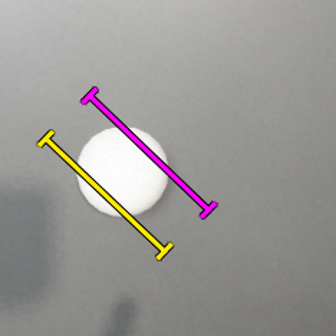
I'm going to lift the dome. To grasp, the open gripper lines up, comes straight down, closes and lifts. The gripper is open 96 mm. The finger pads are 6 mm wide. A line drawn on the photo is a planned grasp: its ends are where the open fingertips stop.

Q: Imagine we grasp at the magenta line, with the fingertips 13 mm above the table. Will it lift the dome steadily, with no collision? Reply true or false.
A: false
